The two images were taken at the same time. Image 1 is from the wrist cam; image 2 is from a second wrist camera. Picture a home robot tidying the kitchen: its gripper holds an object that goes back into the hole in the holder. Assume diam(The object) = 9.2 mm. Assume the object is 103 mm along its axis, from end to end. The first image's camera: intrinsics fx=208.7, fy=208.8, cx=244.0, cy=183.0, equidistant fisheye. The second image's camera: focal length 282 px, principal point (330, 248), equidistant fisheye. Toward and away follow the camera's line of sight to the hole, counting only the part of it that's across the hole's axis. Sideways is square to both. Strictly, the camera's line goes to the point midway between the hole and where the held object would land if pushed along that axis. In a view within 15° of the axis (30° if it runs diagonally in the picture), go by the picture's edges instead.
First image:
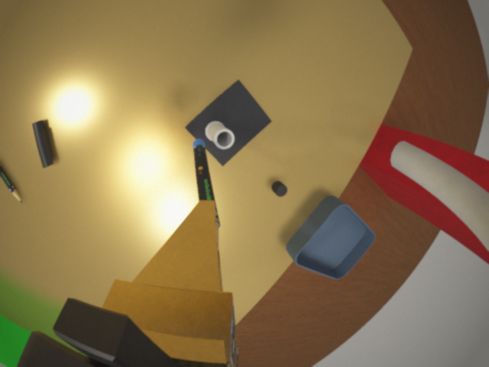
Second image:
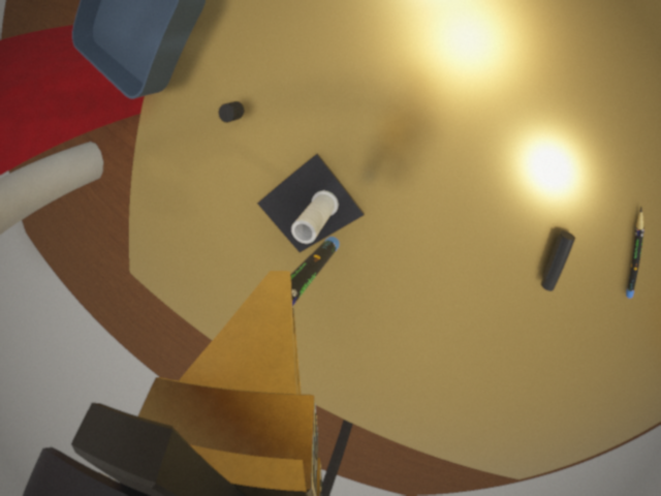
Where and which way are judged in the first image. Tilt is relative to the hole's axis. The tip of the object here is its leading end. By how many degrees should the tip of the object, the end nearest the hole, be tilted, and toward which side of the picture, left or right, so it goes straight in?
2° to the left
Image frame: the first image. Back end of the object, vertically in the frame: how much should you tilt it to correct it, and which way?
17°, up
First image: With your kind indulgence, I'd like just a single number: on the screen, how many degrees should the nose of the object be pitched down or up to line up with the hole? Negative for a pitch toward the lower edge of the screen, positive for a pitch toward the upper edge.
-17°
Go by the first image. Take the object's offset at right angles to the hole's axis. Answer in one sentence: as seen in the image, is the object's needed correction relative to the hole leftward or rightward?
Its needed correction is rightward.
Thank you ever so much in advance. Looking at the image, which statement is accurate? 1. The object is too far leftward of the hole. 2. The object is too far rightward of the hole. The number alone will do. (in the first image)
1
